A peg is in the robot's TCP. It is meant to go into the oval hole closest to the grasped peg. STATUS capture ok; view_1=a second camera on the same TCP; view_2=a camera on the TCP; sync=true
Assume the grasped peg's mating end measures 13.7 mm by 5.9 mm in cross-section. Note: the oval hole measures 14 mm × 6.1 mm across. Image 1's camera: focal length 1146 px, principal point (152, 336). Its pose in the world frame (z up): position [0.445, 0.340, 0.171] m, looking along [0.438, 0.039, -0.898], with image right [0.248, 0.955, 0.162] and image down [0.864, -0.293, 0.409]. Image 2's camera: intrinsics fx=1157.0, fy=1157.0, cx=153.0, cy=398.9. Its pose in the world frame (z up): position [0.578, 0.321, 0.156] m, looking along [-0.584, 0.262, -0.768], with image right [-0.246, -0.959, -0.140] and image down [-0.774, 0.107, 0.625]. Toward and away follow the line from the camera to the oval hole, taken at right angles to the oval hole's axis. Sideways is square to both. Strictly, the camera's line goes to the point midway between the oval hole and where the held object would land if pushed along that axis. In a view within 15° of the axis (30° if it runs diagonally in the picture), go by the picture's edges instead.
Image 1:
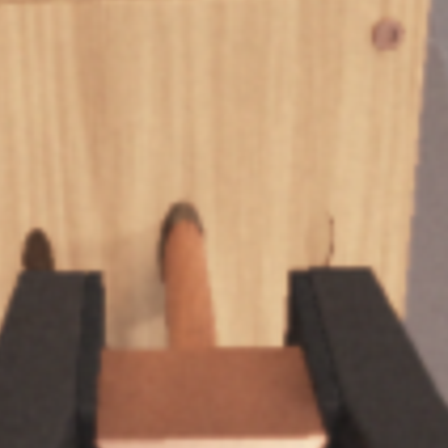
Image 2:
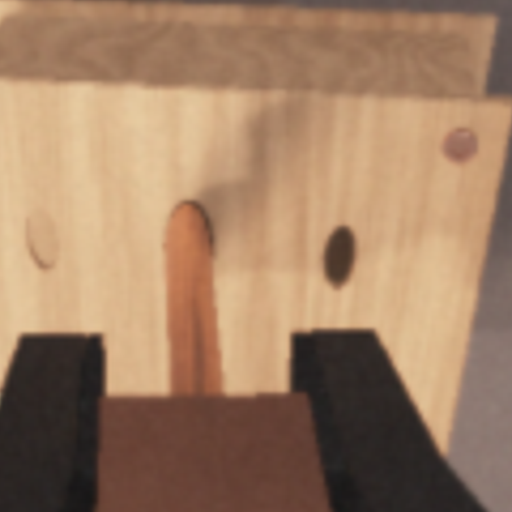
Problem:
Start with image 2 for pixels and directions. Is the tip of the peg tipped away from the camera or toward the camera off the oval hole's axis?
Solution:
away

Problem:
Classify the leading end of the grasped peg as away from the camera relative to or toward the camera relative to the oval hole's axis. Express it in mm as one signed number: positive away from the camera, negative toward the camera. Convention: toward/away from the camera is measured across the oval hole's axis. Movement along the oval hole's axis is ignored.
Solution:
-1

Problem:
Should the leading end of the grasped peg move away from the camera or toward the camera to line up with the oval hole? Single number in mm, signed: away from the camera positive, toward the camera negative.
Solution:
1

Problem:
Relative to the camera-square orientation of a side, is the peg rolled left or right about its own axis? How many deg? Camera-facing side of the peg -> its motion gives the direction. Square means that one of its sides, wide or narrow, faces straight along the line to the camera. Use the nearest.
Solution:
right, 4°

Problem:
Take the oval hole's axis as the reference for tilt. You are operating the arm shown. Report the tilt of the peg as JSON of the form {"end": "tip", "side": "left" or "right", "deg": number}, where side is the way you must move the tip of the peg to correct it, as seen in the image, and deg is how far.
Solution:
{"end": "tip", "side": "right", "deg": 8}

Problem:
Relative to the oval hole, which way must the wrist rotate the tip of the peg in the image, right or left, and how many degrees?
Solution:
Right, 8 degrees
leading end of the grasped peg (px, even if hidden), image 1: (184, 266)
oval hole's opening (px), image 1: (181, 251)
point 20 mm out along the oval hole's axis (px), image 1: (212, 308)
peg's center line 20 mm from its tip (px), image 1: (190, 331)
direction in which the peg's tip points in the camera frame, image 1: [-0.01, -0.44, 0.90]
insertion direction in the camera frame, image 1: [-0.16, -0.41, 0.90]
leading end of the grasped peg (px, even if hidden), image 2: (186, 249)
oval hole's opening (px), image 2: (189, 248)
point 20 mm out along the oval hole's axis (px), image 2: (169, 338)
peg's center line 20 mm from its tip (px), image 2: (193, 338)
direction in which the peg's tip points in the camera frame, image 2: [-0.01, -0.61, 0.79]
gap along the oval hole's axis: 2 mm
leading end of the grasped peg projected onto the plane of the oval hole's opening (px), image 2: (189, 240)
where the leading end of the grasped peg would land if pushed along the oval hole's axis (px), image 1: (181, 260)

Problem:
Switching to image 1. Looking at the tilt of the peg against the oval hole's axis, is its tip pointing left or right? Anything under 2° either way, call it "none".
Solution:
right

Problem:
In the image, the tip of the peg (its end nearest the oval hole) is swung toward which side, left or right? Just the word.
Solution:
right
